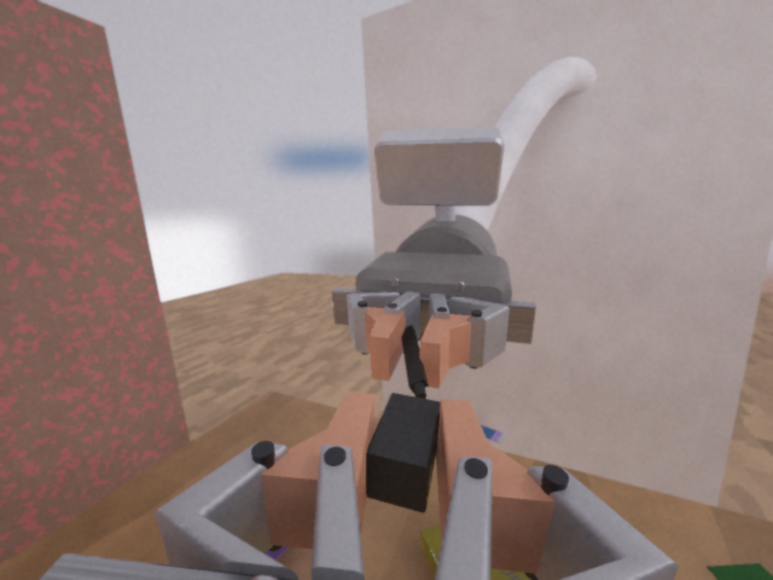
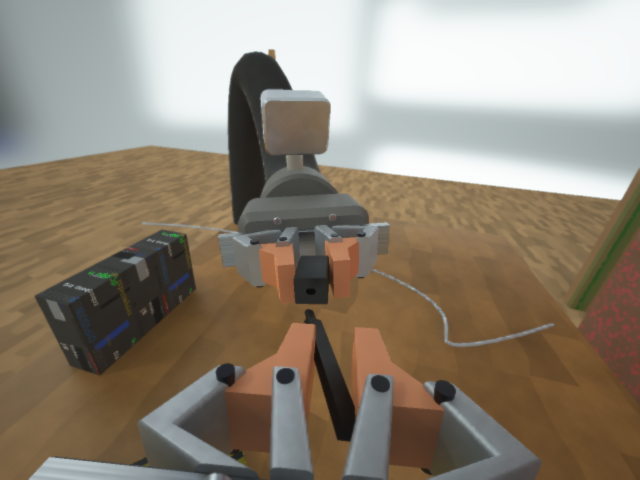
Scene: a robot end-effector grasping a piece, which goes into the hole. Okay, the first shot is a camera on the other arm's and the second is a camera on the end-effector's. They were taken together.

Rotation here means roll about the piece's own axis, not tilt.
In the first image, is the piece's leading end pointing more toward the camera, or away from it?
Toward
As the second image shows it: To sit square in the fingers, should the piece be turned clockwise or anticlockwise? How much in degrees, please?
Anticlockwise, 27°
